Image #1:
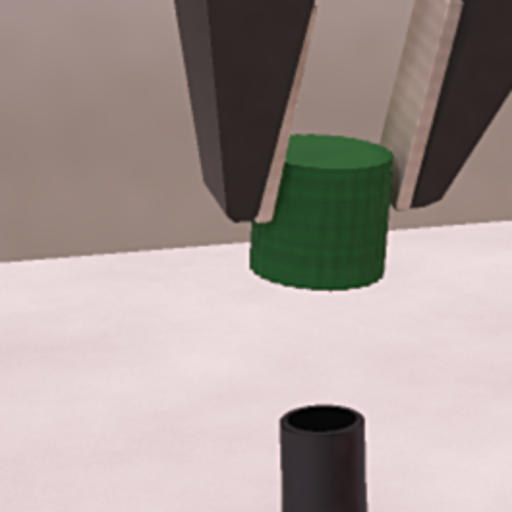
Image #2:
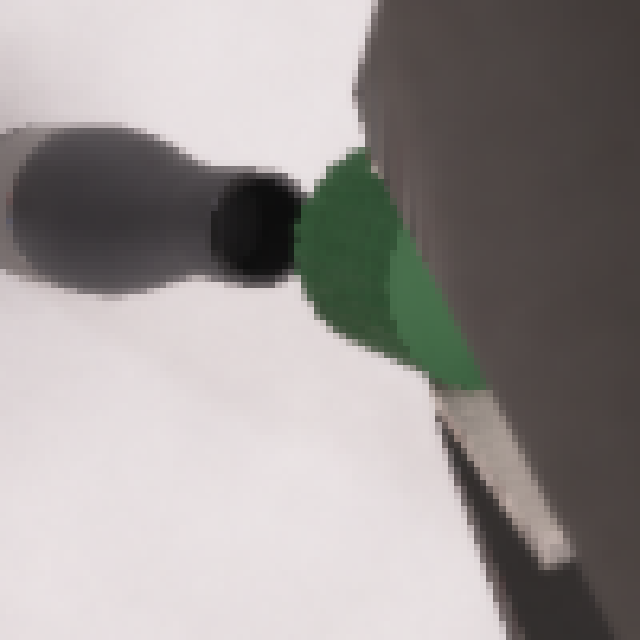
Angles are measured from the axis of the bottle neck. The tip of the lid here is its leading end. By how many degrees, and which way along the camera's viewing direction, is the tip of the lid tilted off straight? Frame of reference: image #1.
2° away from the camera

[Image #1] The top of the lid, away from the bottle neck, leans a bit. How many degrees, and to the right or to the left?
5° to the right

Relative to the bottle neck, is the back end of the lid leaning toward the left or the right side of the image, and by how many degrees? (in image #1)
Toward the right side, 5 degrees

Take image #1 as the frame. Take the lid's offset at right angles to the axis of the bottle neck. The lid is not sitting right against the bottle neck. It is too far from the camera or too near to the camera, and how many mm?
Too far from the camera, by 1.7 mm.

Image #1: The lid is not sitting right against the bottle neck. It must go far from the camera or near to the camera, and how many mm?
Near to the camera, by 1.7 mm.
